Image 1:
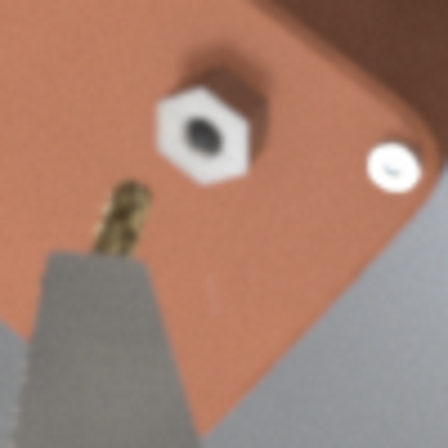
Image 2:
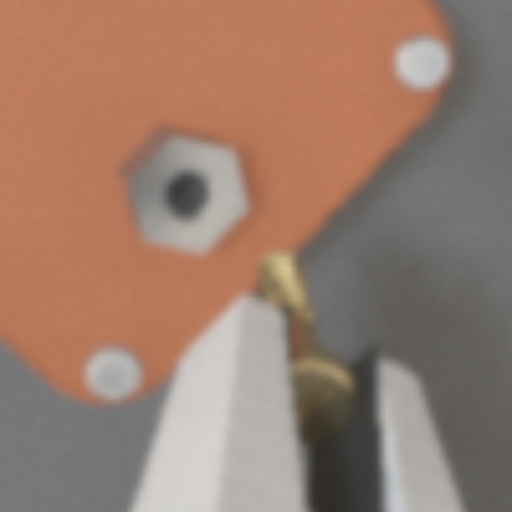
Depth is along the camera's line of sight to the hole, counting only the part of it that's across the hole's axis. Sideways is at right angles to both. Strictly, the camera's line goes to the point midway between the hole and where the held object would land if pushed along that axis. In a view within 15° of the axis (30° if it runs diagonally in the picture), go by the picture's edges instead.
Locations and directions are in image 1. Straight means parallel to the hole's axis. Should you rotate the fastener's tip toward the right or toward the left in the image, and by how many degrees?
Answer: Toward the right, 16°
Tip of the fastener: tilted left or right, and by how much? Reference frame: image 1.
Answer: Left by 16°
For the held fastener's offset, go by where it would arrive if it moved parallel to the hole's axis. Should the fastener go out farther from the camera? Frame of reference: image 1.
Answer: Yes
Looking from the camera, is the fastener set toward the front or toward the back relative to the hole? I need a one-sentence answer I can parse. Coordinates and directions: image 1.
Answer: It is set toward the front.
